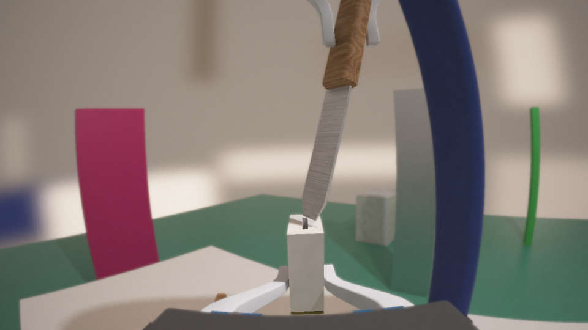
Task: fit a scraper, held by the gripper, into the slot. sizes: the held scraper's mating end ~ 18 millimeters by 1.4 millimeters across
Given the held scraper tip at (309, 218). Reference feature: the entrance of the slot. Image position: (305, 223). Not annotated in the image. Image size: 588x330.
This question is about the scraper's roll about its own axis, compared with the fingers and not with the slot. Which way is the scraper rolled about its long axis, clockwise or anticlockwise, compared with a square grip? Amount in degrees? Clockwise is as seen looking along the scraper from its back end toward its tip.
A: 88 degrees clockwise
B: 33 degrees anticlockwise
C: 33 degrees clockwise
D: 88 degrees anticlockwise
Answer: B

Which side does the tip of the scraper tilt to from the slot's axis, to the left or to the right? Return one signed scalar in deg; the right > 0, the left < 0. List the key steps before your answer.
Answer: Tip at (309, 218)
50 mm back along its center line: (333, 113)
If it were straight, that would be at (305, 107)
The difference has a component of 28.0 px to the right
At about 2.19 px/mm, that's 28.0 / 2.19 = 12.8 mm
Its back end leans asin(12.8 / 50) = 15° that way, so its tip points to the left
Answer: -15

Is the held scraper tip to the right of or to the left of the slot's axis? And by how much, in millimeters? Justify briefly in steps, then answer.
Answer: Tip at (309, 218), slot at (305, 223)
Gap along the axis ≈ 2.8 mm
Pushed straight in, it lands at (309, 223)
Its miss has a component of 4.3 px to the right
Scale that way ≈ 2.16 px/mm
Offset = 4.3 / 2.16 = 2.0 mm
Answer: 2.0 mm right

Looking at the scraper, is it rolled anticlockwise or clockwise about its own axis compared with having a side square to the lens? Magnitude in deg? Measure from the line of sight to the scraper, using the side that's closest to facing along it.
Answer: 36 degrees anticlockwise

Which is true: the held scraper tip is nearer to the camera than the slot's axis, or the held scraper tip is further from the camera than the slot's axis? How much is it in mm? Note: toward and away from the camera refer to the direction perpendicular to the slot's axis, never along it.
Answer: 1.7 mm nearer

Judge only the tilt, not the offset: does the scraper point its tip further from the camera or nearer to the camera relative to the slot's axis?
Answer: nearer

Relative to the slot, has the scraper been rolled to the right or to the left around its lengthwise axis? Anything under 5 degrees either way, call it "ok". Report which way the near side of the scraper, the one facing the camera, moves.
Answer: right
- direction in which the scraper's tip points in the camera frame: [-0.23, 0.97, -0.04]
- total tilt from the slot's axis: 17 degrees
